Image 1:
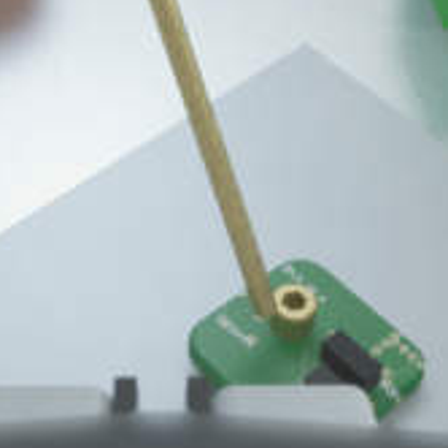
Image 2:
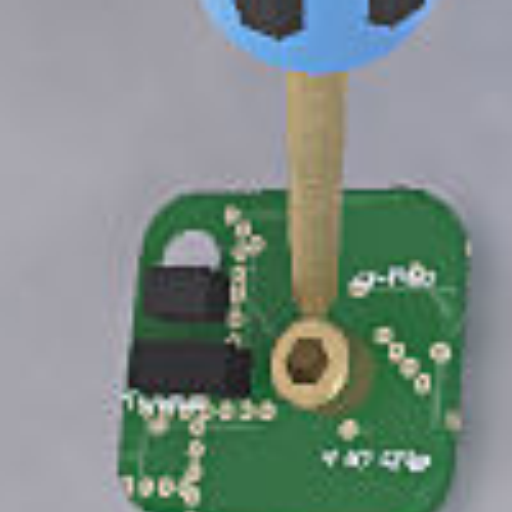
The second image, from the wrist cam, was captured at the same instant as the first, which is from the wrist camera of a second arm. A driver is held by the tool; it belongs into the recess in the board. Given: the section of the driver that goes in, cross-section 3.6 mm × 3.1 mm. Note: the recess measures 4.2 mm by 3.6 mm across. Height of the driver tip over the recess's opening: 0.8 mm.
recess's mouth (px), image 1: [294, 300]
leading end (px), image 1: [267, 312]
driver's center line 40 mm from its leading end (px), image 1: [186, 72]
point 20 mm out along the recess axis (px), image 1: [305, 212]
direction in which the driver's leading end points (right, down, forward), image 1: [0.31, 0.78, 0.54]
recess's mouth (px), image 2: [306, 361]
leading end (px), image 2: [314, 296]
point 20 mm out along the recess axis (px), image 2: [186, 313]
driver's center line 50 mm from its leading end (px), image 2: [316, 130]
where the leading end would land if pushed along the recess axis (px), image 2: [318, 298]
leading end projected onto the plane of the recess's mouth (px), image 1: [267, 315]

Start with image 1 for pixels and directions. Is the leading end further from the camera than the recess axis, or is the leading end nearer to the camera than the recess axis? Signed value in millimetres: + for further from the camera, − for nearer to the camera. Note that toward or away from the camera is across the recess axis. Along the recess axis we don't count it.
-3.4

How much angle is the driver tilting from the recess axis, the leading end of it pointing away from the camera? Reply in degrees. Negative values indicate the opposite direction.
-16.5

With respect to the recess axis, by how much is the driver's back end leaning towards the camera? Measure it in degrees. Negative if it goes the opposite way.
-16.5

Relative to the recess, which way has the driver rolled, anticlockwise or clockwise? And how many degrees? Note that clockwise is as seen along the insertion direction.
Can't tell exactly from this view: somewhere between 0.0 deg and 29.0 deg anticlockwise. I'd look again from closer, or from another side.

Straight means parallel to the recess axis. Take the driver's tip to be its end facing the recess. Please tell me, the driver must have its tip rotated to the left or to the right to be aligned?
To the left.

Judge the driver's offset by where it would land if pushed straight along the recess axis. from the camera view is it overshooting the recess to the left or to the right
to the left

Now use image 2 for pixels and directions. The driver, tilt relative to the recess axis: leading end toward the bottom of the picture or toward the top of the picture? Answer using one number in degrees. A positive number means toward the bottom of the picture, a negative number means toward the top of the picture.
10.2
